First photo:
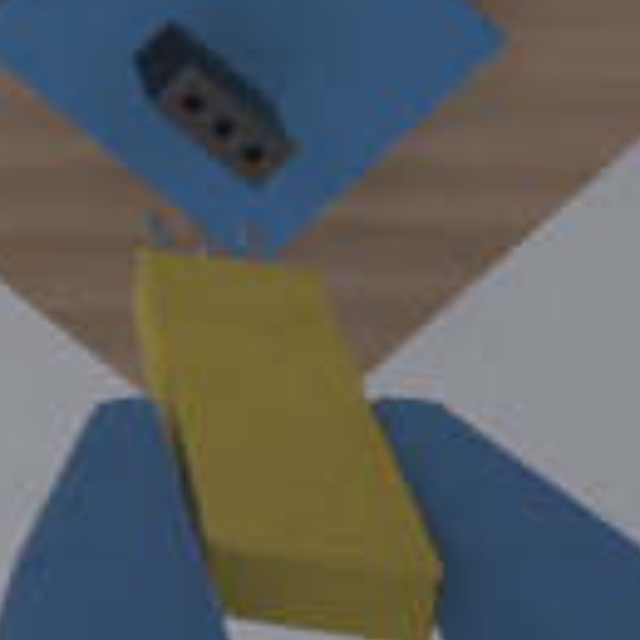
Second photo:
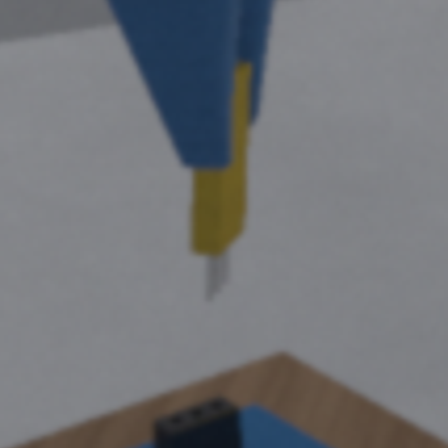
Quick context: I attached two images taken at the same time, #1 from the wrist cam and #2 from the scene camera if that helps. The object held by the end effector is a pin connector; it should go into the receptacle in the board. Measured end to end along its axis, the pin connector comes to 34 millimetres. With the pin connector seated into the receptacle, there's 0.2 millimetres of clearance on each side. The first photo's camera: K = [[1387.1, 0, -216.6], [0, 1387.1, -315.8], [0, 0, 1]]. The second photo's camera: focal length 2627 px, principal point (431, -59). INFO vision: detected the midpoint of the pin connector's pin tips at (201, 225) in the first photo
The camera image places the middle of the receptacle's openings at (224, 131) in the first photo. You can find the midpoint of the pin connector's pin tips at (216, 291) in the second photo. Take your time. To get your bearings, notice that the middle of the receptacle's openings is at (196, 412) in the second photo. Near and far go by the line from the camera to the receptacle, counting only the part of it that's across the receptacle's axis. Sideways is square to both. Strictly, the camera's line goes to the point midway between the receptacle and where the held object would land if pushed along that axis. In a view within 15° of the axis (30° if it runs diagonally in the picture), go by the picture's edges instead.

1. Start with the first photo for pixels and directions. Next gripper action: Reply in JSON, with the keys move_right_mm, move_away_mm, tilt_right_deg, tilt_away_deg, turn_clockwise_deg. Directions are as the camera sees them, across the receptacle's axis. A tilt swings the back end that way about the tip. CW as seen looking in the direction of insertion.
{"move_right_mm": 4.5, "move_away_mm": 4.2, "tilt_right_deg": 1, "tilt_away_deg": 4, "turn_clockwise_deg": 36}

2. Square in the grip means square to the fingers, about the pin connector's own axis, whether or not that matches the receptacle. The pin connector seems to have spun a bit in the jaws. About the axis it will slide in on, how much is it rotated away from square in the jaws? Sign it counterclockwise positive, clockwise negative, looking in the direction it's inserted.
-5°

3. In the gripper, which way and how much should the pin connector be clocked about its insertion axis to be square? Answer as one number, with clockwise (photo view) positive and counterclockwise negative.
-5°

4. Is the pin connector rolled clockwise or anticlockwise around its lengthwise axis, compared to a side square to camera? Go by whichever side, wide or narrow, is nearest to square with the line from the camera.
clockwise
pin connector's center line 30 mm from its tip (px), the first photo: (301, 542)
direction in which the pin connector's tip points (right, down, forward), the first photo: [0.12, -0.17, 0.98]
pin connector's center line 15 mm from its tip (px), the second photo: (219, 193)
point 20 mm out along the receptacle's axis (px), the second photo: (191, 286)
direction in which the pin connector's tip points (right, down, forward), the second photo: [-0.05, 0.97, 0.25]
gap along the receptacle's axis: 16.8 mm
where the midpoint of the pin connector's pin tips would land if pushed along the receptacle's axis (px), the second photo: (221, 395)
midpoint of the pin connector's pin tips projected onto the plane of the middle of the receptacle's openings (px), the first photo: (157, 106)
